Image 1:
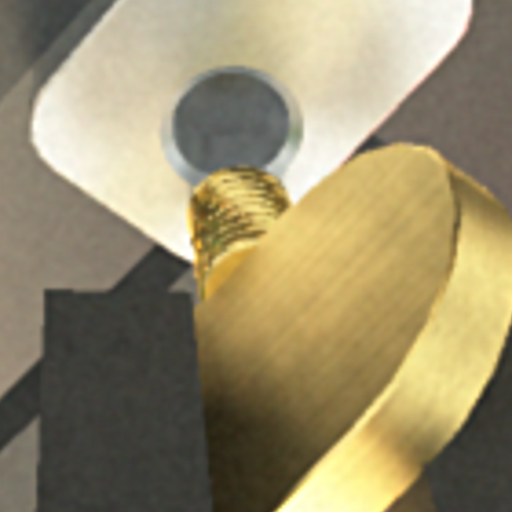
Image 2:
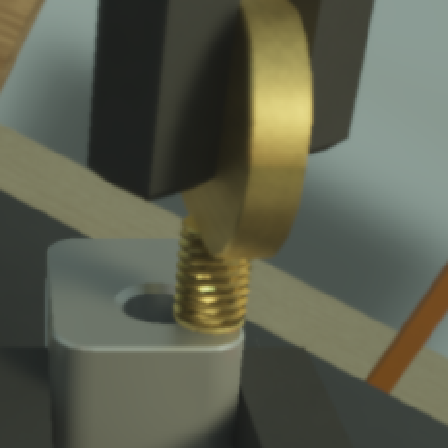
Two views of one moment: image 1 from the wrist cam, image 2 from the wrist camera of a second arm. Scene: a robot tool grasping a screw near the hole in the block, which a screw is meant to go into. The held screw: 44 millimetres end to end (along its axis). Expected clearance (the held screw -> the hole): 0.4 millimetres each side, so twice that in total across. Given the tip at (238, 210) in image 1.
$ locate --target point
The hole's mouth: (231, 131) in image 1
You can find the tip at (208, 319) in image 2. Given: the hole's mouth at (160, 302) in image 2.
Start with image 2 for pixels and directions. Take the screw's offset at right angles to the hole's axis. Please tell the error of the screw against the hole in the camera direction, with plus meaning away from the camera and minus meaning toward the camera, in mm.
-4.5 mm

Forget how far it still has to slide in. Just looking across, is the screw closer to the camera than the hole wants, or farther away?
closer

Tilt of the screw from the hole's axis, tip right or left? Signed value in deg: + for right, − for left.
-1

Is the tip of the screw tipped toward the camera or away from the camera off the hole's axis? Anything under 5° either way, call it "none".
none

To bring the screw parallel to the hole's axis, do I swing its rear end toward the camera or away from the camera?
toward

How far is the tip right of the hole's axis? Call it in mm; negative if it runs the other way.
6.6

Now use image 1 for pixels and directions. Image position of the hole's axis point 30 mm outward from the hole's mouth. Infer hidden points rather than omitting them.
(263, 315)

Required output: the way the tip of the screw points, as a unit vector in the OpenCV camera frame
[-0.03, -0.42, 0.91]

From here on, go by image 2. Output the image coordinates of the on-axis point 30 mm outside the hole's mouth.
(174, 96)

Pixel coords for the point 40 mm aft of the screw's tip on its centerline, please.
(241, 22)

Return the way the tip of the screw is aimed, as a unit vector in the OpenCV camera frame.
[-0.03, 0.93, 0.36]

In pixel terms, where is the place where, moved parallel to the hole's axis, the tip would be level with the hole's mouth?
(207, 321)

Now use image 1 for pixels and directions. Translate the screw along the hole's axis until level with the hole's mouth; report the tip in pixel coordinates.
(238, 208)
